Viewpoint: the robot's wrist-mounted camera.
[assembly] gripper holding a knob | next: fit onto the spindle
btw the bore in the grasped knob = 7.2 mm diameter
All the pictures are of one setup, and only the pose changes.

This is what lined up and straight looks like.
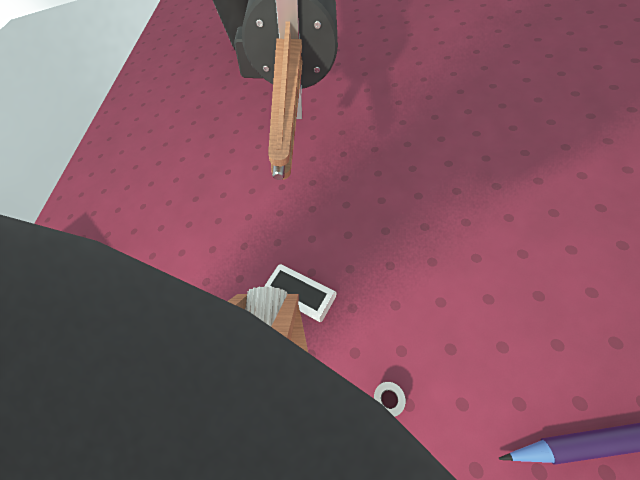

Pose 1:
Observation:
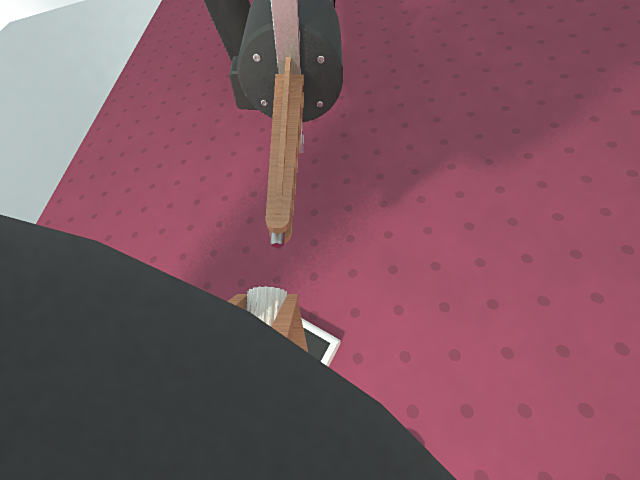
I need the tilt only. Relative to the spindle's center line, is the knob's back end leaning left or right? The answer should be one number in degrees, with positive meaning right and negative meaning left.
0.0
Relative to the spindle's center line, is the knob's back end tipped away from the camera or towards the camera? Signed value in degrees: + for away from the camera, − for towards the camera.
0.0
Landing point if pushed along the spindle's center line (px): (272, 246)
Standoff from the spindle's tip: 24.5 mm

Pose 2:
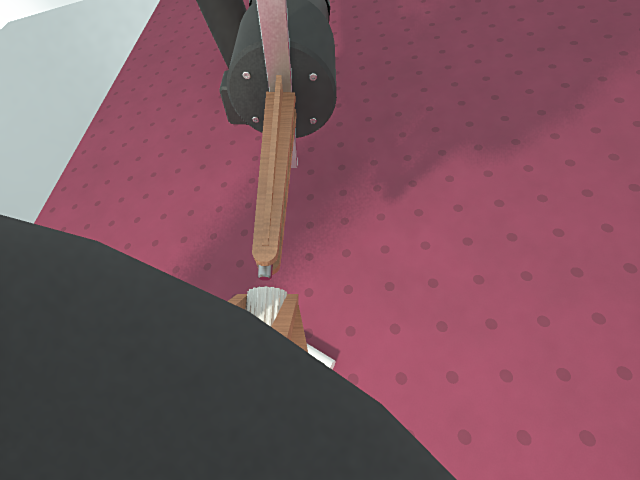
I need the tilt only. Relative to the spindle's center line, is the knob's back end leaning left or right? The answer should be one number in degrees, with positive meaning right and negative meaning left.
0.0
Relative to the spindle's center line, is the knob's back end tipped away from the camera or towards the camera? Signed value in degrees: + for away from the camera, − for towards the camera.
0.0
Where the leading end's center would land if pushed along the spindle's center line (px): (269, 277)
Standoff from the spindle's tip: 7.5 mm

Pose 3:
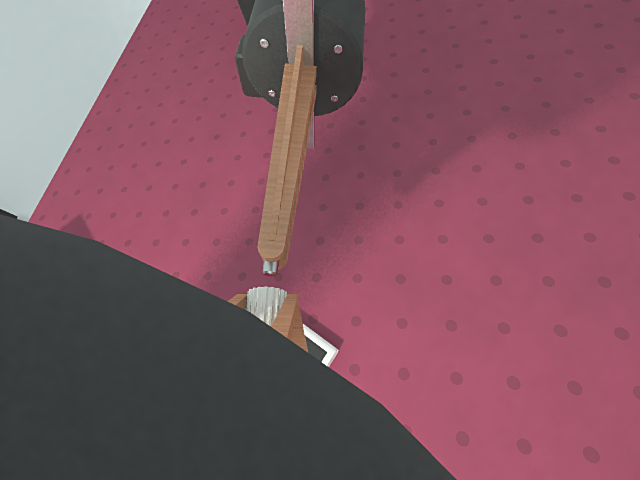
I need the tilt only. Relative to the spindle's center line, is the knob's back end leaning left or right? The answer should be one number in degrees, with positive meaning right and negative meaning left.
3.8
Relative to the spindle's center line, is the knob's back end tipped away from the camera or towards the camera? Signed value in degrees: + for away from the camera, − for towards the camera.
-6.0
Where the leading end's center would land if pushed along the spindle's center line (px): (270, 279)
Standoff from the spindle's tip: 6.6 mm

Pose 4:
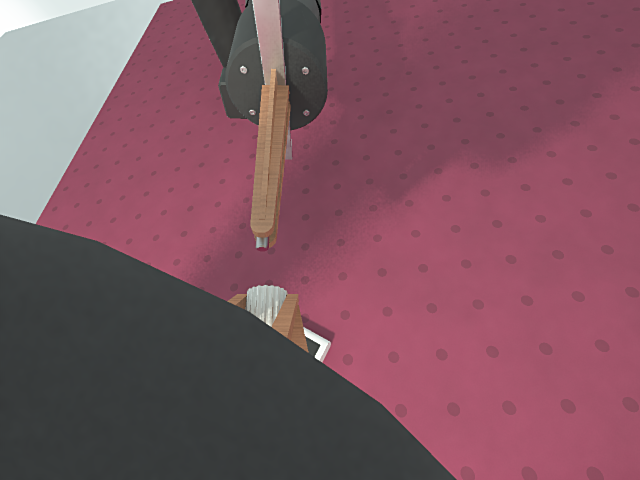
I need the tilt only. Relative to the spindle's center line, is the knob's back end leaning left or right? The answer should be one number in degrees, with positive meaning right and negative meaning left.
0.8
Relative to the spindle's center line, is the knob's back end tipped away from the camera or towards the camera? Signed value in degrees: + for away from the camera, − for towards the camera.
-1.4
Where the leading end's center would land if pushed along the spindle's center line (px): (271, 244)
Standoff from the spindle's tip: 25.7 mm

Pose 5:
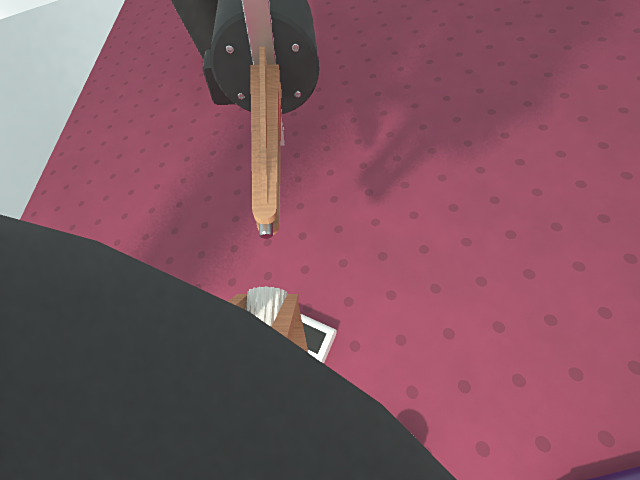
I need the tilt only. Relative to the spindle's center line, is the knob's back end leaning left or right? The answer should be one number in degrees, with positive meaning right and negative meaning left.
-5.1
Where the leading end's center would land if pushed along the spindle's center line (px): (267, 240)
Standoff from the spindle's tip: 27.9 mm
